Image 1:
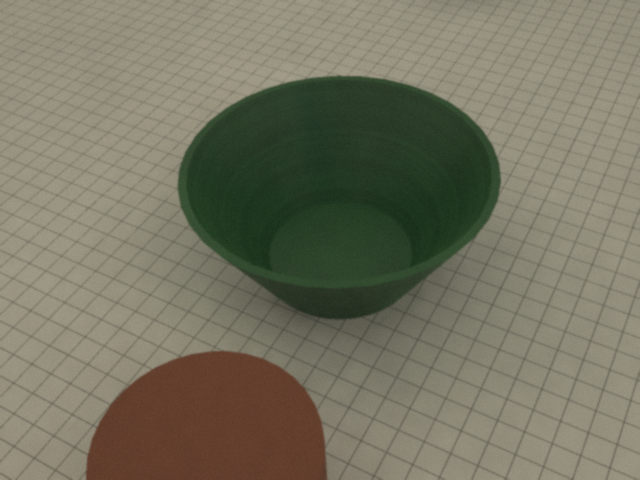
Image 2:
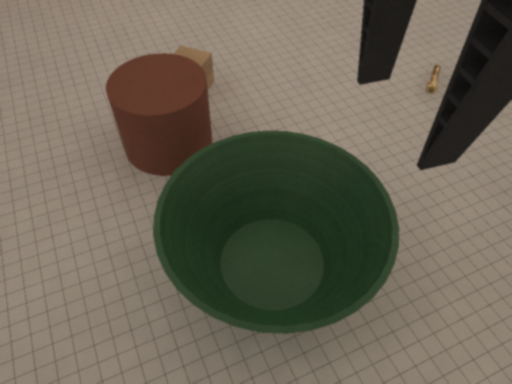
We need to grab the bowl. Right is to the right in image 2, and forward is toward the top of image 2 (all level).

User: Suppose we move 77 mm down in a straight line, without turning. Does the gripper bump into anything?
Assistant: Yes.
